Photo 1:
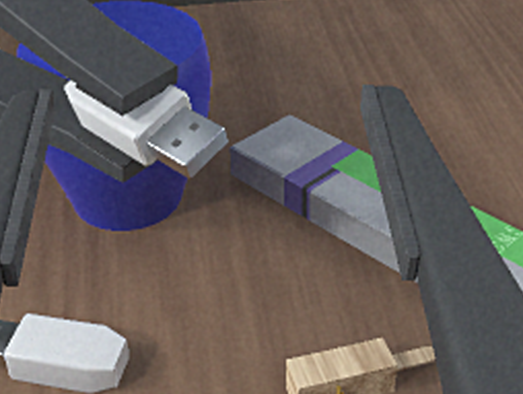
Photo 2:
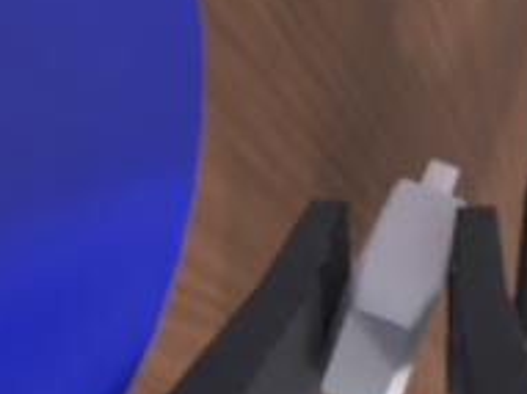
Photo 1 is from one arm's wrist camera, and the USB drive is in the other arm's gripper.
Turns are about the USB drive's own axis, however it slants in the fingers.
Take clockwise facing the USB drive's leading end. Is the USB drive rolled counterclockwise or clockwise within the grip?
counterclockwise
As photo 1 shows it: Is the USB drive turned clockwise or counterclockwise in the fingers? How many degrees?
18° counterclockwise
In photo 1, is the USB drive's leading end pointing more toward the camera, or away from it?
toward
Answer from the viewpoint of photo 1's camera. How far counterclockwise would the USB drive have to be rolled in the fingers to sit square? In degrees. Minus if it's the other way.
-18
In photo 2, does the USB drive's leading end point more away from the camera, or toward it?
away
